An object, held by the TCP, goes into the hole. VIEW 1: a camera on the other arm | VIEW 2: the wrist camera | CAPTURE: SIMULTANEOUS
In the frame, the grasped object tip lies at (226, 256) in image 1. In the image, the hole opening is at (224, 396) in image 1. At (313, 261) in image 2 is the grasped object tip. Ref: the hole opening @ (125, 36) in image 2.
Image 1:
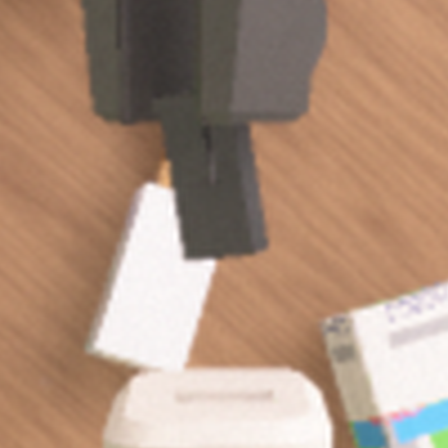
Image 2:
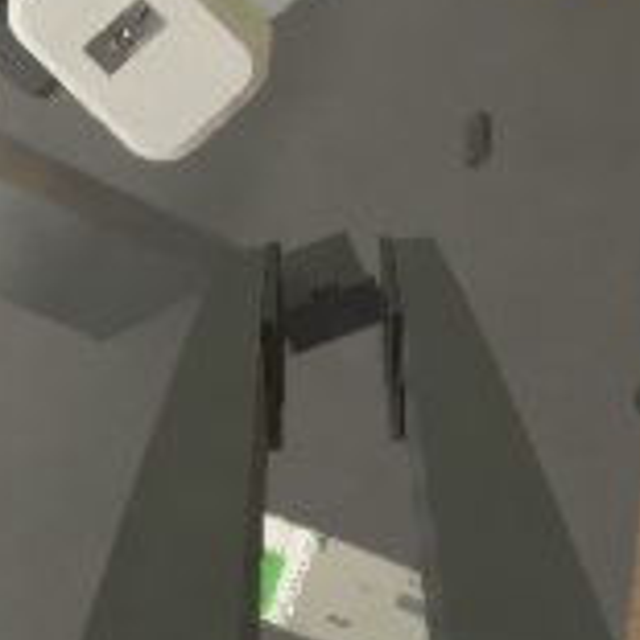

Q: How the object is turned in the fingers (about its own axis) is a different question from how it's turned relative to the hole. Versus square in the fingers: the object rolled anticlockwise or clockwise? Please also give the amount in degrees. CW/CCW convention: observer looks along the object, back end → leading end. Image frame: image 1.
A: anticlockwise, 16 degrees
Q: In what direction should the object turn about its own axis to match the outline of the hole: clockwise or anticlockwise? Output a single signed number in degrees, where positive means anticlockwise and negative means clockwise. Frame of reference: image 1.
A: 26
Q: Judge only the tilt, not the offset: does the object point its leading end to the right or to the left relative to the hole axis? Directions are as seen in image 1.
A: right
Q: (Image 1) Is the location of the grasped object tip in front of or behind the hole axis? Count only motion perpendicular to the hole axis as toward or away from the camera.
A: behind
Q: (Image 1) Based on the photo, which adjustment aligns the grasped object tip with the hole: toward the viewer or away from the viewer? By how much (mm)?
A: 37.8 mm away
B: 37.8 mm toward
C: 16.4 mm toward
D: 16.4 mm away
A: B
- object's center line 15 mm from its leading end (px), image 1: (208, 145)
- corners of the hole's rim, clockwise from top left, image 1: (174, 392), (273, 390), (274, 400), (173, 402)
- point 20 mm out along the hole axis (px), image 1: (224, 214)
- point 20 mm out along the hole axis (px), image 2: (103, 77)
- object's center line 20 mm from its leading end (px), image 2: (331, 310)
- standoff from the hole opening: 11.2 mm
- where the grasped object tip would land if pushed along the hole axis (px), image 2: (314, 228)
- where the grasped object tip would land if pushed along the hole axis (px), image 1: (226, 340)
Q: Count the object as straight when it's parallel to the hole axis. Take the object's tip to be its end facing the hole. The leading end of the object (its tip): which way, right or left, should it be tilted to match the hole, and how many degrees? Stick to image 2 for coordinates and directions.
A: Right, 5°
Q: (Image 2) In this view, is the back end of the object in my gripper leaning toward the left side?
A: No
